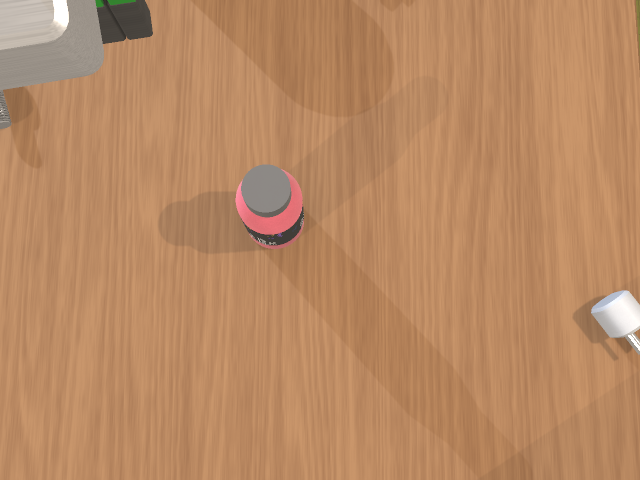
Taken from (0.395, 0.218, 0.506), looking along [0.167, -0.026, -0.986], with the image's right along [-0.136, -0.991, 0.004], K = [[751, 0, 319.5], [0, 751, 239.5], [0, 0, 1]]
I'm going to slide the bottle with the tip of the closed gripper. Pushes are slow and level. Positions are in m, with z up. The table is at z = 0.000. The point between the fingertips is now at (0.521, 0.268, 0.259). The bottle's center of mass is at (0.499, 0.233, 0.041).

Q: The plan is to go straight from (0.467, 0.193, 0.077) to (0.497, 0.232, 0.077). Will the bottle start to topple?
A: Yes.
